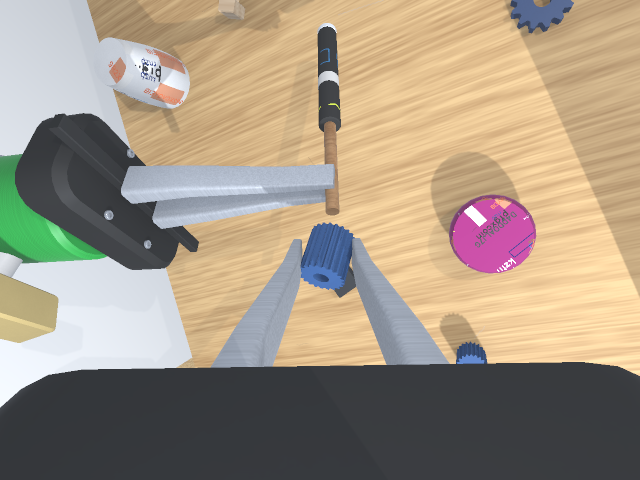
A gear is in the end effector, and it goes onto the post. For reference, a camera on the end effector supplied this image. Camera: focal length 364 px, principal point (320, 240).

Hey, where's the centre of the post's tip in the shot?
(332, 211)
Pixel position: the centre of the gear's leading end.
(333, 236)
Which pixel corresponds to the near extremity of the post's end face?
(332, 207)
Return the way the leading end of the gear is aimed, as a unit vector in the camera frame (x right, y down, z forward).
[0.26, -0.81, 0.53]
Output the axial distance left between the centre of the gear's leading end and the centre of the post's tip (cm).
1.52 cm
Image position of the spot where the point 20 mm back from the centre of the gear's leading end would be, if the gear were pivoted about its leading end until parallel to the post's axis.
(334, 274)
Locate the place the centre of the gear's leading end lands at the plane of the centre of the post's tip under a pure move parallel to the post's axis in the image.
(332, 209)
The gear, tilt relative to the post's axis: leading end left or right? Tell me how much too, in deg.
Right, 15.4 degrees
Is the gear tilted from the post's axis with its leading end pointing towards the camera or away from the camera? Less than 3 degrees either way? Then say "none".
Away
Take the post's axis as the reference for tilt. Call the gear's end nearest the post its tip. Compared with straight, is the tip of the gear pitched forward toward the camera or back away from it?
The tip is pitched back away from the camera.
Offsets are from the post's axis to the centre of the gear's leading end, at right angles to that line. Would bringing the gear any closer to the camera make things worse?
Yes
